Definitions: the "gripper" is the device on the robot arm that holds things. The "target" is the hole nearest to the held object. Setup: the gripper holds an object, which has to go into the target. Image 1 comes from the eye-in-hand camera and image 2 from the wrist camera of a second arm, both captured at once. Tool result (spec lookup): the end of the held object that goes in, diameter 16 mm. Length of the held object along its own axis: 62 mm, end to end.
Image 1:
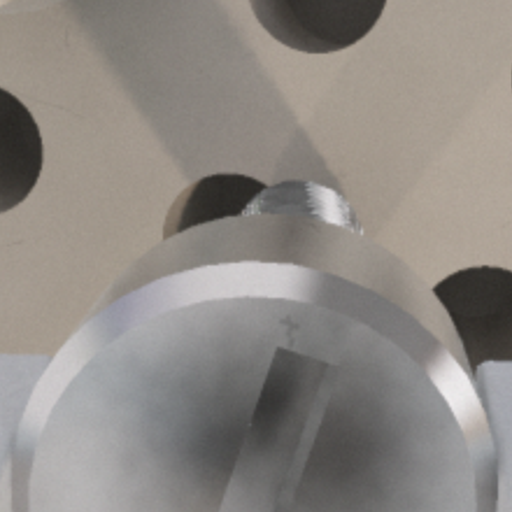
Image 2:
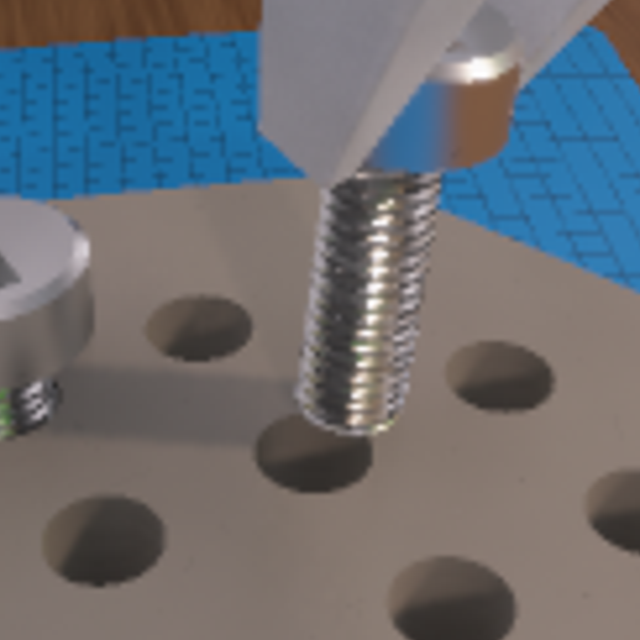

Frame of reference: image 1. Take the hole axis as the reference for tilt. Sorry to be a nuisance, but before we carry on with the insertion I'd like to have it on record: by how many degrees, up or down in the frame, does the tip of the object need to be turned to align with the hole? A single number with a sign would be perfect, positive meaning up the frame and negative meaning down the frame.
-2°
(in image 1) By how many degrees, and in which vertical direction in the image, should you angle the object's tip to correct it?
2° down
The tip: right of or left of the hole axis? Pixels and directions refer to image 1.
Right
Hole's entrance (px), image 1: (229, 240)
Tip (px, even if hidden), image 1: (298, 240)
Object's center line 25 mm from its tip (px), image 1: (287, 308)
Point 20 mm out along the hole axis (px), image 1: (191, 284)
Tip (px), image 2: (348, 405)
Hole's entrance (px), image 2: (313, 451)
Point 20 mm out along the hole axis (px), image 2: (317, 344)
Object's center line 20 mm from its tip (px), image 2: (365, 293)
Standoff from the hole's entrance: 2 mm
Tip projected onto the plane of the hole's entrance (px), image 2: (347, 417)
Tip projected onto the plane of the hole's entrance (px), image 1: (301, 236)
